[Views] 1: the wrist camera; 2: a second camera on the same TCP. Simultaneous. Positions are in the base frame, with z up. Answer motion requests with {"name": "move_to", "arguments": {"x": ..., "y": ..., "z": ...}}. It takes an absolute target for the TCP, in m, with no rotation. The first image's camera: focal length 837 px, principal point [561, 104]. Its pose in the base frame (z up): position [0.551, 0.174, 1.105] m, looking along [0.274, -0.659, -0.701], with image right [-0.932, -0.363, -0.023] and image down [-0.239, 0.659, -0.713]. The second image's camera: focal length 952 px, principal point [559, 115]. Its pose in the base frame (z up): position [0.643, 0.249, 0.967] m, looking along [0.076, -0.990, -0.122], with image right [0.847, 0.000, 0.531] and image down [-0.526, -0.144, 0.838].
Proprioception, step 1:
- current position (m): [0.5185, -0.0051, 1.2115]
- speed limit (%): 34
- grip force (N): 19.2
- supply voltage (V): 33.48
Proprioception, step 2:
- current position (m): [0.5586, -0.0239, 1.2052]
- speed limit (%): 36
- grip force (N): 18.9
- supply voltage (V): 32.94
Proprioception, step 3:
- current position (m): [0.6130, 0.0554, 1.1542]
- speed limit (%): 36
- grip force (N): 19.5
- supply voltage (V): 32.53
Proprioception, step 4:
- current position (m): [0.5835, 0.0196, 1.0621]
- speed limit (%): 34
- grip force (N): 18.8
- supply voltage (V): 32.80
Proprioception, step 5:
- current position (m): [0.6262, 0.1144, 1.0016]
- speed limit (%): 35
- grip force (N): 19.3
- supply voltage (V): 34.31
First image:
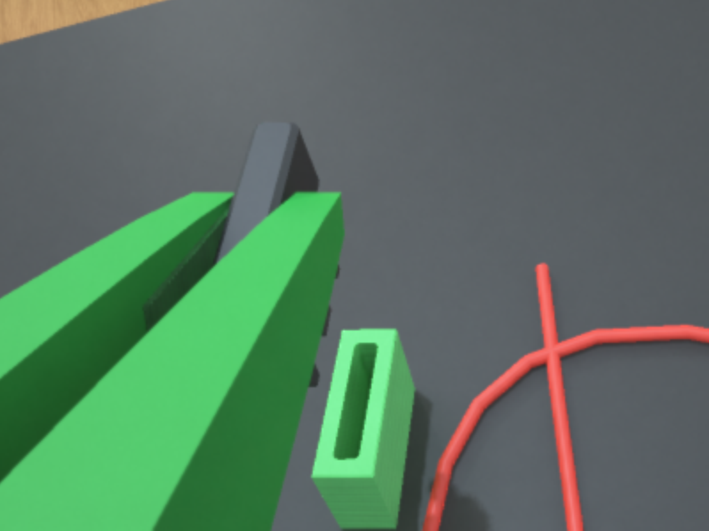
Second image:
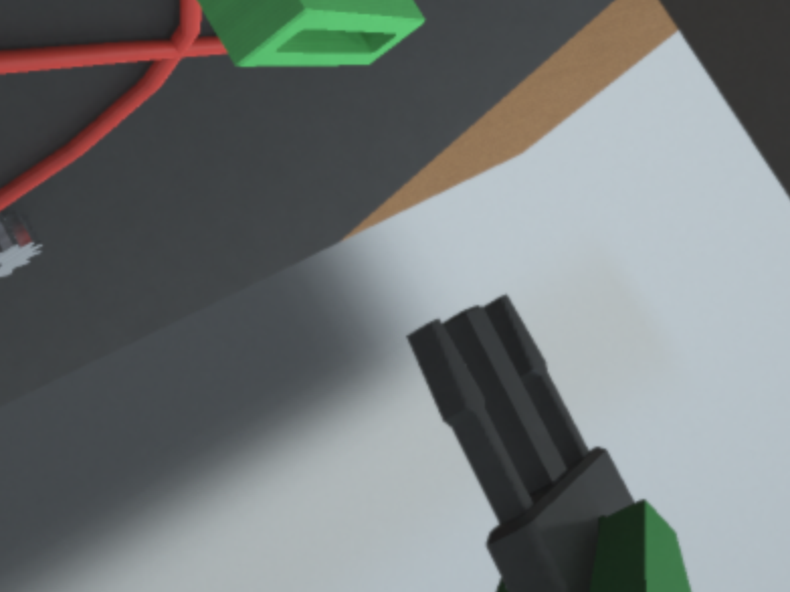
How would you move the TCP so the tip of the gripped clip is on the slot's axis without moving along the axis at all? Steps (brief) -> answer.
Now at [0.6262, 0.1144, 1.0016]
Move by [0.0049, -0.0056, 0.0000]
x: 0.6262 + 0.0049 = 0.6311
y: 0.1144 - 0.0056 = 0.1088
z: 1.0016 + 0.0000 = 1.0016
So: {"name": "move_to", "arguments": {"x": 0.6311, "y": 0.1088, "z": 1.0016}}
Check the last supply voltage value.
34.31 V
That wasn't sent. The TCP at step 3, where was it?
[0.6130, 0.0554, 1.1542]
